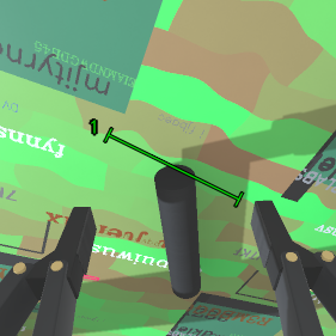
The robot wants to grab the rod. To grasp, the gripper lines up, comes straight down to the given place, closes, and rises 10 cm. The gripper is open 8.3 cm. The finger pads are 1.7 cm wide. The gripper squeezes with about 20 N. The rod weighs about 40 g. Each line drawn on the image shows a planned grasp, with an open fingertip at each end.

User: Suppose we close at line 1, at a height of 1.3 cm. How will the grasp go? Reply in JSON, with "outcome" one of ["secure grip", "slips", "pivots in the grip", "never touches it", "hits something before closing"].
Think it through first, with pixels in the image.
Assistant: Open fingertips: (108, 135) and (238, 199)
Way in: clear.
The fingers overlap it by 1.0 cm from their tips.
They meet a corner or a slope.
That's too steep for friction to hold.
Answer: {"outcome": "slips"}
